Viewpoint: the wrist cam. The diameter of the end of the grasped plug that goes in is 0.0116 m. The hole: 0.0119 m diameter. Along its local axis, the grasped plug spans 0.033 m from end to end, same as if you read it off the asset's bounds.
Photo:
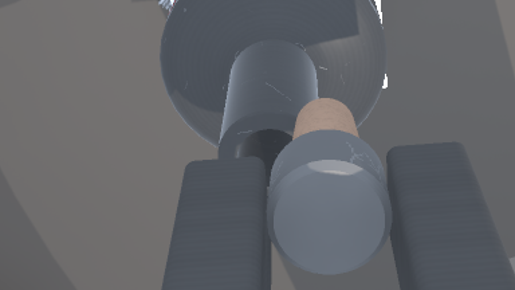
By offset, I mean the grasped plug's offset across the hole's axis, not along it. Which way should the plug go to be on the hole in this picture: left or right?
left
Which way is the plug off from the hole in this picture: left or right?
right
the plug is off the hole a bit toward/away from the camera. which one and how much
toward, 10 mm
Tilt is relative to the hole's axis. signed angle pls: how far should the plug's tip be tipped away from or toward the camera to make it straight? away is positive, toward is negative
-7°
